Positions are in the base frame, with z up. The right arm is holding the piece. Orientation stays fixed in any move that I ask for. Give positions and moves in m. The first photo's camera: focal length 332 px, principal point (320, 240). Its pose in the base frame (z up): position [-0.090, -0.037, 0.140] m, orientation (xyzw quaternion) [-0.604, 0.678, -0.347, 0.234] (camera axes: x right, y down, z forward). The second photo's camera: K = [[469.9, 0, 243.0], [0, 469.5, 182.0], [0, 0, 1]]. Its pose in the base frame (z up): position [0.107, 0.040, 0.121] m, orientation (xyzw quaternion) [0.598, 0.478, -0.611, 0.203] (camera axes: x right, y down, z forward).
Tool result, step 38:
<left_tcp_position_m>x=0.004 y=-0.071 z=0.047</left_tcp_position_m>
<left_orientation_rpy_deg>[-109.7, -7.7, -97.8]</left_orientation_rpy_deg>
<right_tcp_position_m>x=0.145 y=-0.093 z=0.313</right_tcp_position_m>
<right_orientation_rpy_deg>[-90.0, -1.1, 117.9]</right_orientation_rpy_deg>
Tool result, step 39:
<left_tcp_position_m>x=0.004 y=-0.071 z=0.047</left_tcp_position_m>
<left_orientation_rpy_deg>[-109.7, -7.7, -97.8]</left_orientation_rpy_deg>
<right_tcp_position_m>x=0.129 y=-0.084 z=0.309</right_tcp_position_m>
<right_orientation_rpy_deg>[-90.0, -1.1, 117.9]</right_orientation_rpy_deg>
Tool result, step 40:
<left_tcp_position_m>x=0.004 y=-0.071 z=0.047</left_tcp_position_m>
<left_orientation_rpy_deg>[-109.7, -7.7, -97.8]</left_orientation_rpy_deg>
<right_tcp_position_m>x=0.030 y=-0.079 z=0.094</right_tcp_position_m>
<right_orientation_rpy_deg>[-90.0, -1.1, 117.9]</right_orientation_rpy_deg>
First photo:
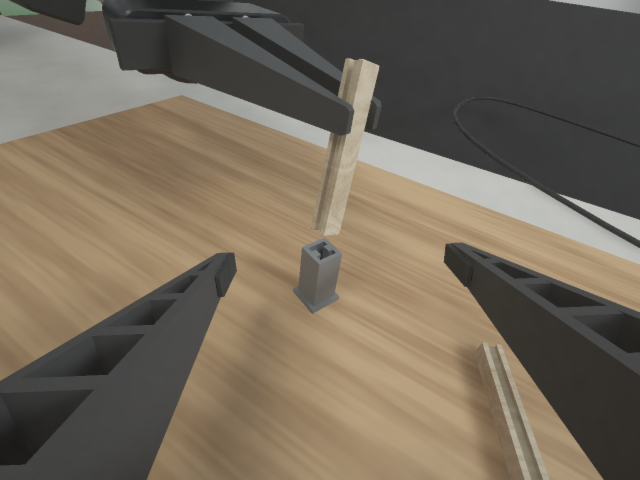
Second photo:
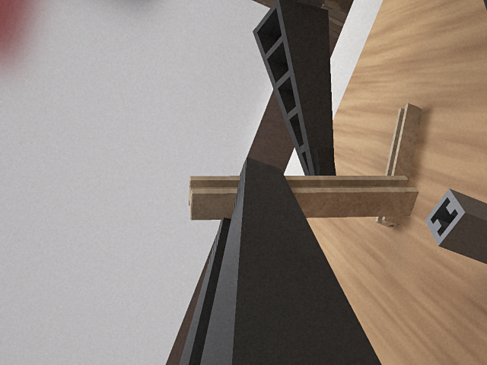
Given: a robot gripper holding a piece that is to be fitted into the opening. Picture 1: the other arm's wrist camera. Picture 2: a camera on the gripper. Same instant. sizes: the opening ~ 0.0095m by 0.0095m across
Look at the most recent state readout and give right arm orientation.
[-90.0, -1.1, 117.9]
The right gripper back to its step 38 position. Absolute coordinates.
x=0.145 y=-0.093 z=0.313
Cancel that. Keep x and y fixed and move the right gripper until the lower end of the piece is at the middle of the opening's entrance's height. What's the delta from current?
x=0.000 y=0.000 z=-0.013
